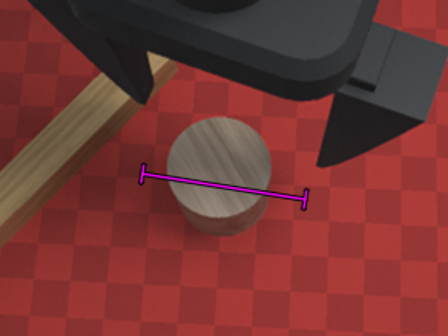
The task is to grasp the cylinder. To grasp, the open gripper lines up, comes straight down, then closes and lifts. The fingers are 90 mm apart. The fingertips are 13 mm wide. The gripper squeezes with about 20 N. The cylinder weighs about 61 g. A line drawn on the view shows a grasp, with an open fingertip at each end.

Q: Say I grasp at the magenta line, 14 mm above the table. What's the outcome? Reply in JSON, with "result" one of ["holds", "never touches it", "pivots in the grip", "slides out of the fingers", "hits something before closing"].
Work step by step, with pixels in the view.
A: Open fingertips: [142, 173] and [305, 199]
Way in: clear.
The fingers overlap it by 34 mm from their tips.
Width at the pads: 51 mm
Once gripped, the pads press on it head-on.
Weight: about 61 g
Center of mass: [221, 179], 1 mm horizontally from the middle of where it's gripped
The pads can hold that.
Answer: {"result": "holds"}
